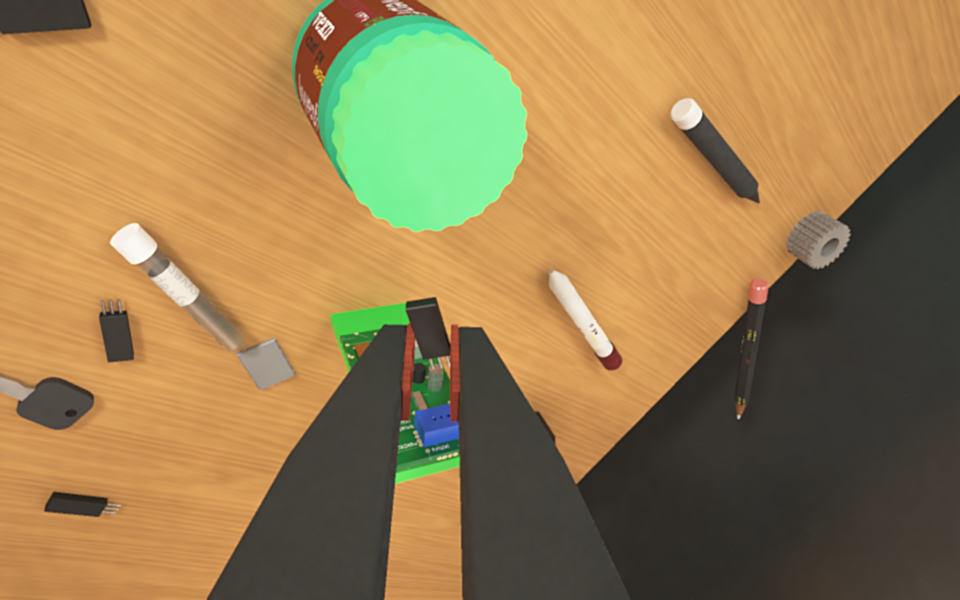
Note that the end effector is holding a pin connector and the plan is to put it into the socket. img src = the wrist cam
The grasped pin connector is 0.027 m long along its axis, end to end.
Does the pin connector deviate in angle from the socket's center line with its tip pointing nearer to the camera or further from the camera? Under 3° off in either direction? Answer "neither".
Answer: Further

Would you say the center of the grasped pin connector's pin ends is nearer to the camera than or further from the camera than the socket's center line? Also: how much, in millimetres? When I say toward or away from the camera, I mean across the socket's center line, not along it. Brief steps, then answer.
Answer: Tip at (441, 366), socket at (441, 417)
Gap along the axis ≈ 26.5 mm
Pushed straight in, it lands at (436, 427)
Its miss has a component of 10.4 px nearer to the camera
Scale that way ≈ 2.22 px/mm
Offset = 10.4 / 2.22 = 4.7 mm
Answer: Nearer, 4.7 mm

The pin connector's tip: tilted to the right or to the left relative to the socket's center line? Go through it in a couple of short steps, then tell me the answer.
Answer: Tip at (441, 366)
20 mm back along its center line: (426, 320)
If it were straight, that would be at (446, 314)
The difference has a component of 19.0 px to the left
At about 3.51 px/mm, that's 19.0 / 3.51 = 5.4 mm
Its tail end leans asin(5.4 / 20) = 16° that way, so its tip points to the right
Answer: Right

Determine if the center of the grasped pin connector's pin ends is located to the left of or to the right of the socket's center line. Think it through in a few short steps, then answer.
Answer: Tip at (441, 366), socket at (441, 417)
Gap along the axis ≈ 26.5 mm
Pushed straight in, it lands at (436, 427)
Its miss has a component of 4.2 px to the left
Scale that way ≈ 3.0 px/mm
Offset = 4.2 / 3.0 = 1.4 mm
Answer: Left

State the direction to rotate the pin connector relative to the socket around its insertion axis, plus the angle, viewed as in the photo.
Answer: counterclockwise, 21°

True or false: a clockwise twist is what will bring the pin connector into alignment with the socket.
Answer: False

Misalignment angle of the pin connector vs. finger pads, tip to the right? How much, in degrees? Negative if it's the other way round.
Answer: 14
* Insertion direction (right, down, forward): [-0.10, 0.81, 0.57]
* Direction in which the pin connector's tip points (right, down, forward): [0.17, 0.72, 0.67]
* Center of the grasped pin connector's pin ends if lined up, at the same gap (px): (447, 357)
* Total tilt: 18°
